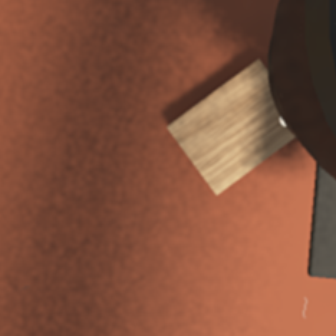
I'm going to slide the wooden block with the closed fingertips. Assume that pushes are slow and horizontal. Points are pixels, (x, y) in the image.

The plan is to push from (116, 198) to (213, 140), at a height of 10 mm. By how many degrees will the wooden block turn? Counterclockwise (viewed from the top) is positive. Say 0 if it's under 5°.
0

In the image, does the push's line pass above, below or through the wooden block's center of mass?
Through it

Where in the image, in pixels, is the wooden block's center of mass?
(236, 126)

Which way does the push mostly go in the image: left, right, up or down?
right
